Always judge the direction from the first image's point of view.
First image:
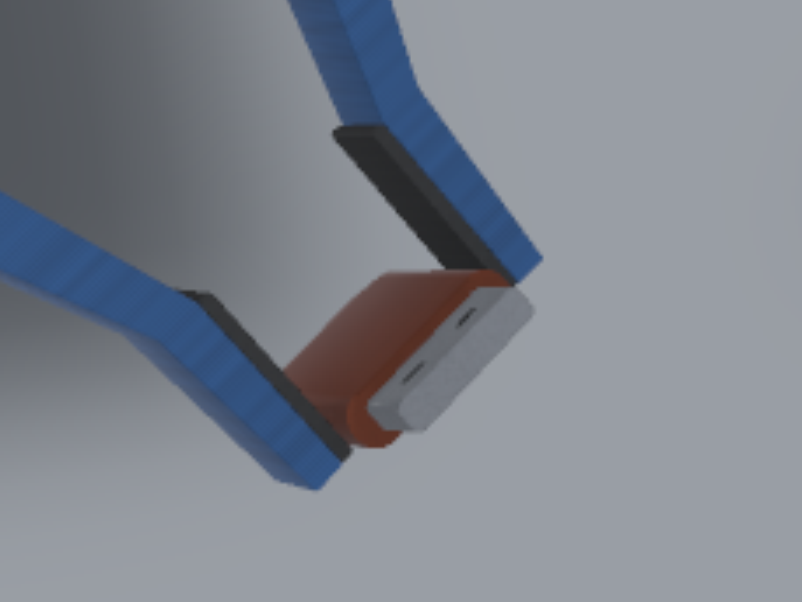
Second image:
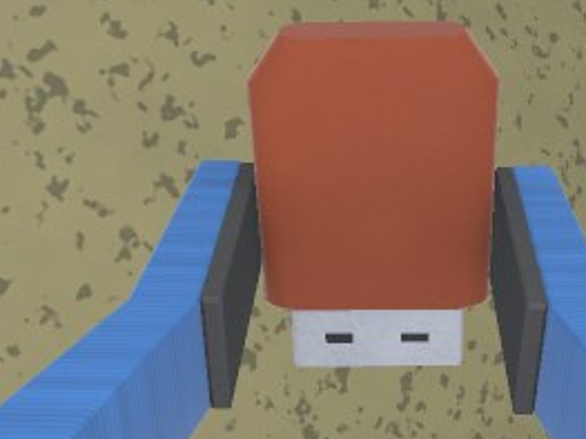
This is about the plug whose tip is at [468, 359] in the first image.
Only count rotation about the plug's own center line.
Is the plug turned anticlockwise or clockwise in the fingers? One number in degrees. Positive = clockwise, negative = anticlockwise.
0
